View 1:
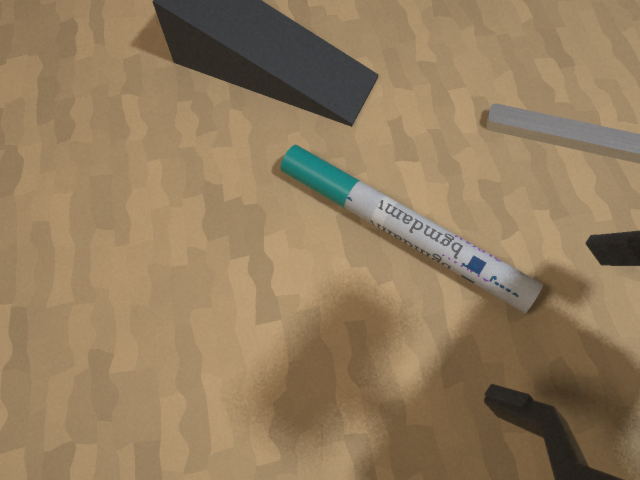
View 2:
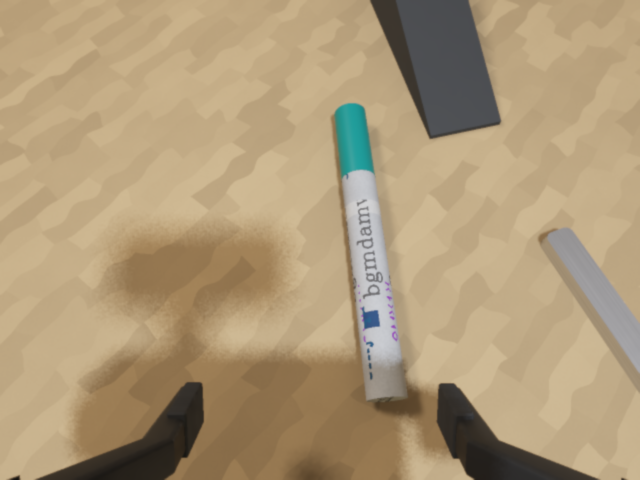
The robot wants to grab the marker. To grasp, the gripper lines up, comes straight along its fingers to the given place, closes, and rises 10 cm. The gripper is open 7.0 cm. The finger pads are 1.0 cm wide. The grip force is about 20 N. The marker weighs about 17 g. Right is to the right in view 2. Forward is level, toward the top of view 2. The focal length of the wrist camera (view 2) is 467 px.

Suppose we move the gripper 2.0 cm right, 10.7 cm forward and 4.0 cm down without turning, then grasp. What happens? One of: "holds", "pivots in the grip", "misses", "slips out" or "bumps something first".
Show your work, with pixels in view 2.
Open fingertips: [289, 175] and [436, 175]
Their height above the table: 0.9 cm
Way in: clear.
The fingers overlap it by 1.2 cm from their tips.
Width at the pads: 1.6 cm
Once gripped, the pads press on it about 5° from head-on.
Weight: about 17 g
Center of mass: [365, 235]
The pads can hold that.
Answer: holds
